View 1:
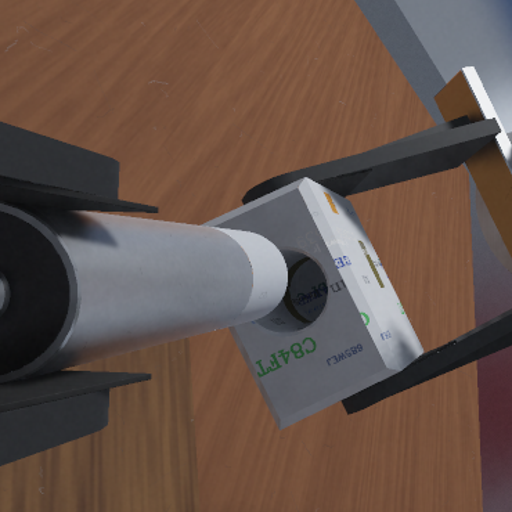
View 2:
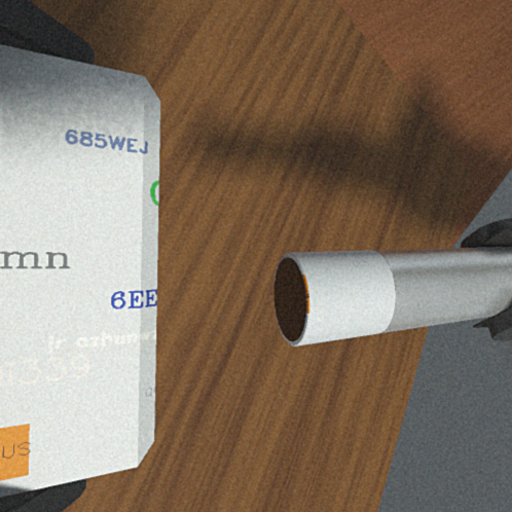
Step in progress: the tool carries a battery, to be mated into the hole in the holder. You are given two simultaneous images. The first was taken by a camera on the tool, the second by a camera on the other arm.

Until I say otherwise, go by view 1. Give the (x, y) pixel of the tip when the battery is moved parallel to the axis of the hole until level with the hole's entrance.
(284, 277)
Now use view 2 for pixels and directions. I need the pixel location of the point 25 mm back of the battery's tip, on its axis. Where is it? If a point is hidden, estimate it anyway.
(394, 289)
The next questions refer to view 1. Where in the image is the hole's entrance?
(284, 291)
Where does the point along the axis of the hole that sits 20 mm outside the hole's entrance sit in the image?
(249, 292)
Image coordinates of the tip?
(241, 276)
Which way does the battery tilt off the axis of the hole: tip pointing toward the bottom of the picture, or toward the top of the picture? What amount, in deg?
2° up
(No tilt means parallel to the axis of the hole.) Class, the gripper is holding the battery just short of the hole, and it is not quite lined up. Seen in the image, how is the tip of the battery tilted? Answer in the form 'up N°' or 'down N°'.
up 2°
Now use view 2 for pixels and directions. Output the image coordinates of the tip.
(288, 299)
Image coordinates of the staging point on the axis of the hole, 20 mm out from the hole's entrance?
(263, 284)
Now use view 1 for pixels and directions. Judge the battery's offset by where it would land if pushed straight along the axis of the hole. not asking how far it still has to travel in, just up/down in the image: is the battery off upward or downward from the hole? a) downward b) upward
b
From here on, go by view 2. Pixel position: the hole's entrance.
(143, 287)
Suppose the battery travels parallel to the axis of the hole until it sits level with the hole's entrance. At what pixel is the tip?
(144, 305)
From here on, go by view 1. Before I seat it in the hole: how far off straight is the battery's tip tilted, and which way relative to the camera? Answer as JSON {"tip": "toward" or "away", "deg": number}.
{"tip": "away", "deg": 2}
